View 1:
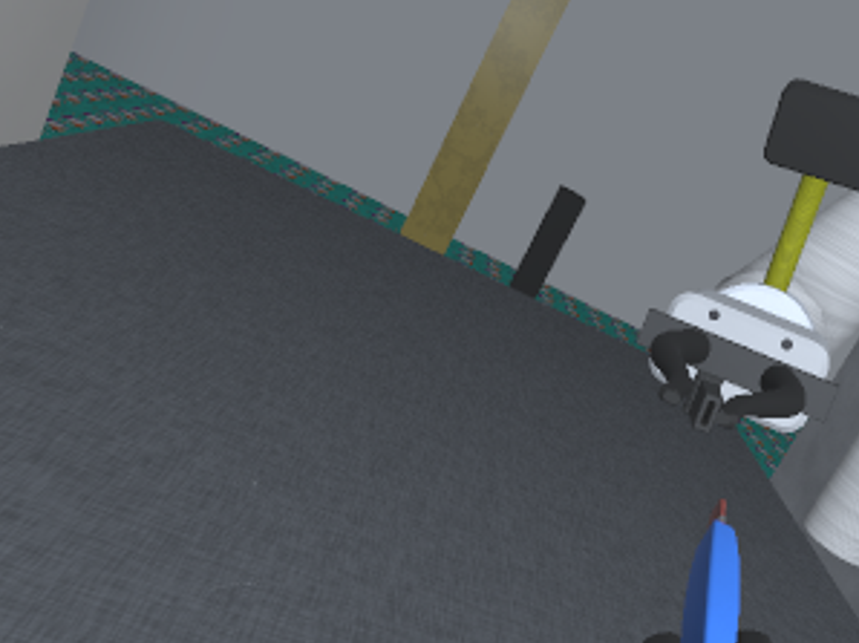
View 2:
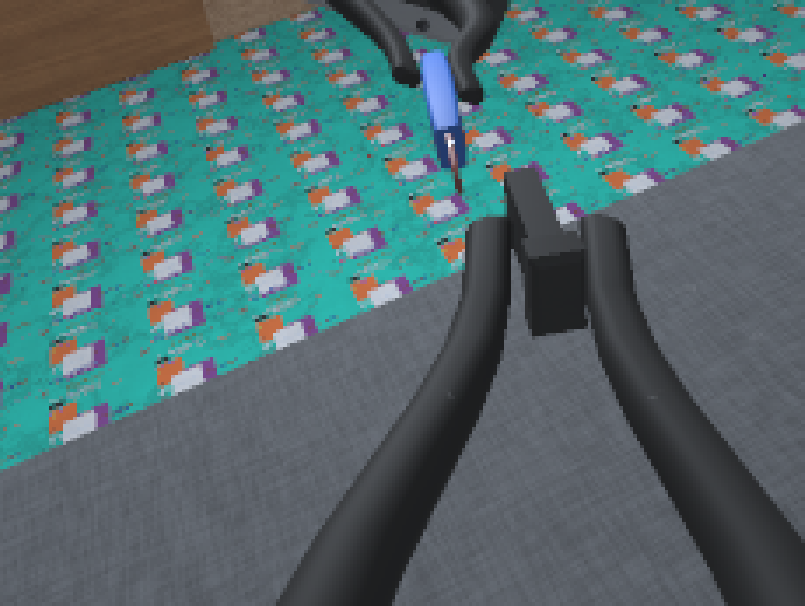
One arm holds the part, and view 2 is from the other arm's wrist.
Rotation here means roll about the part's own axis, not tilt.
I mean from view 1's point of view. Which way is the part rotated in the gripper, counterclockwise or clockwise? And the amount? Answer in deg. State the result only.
30° clockwise

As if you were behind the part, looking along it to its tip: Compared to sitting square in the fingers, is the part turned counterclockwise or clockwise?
Clockwise

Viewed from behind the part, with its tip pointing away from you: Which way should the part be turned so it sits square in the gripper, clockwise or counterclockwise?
Counterclockwise

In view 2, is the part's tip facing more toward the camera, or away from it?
Toward

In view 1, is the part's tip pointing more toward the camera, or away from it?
Away

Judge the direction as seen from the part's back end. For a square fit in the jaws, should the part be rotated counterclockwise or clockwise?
Counterclockwise
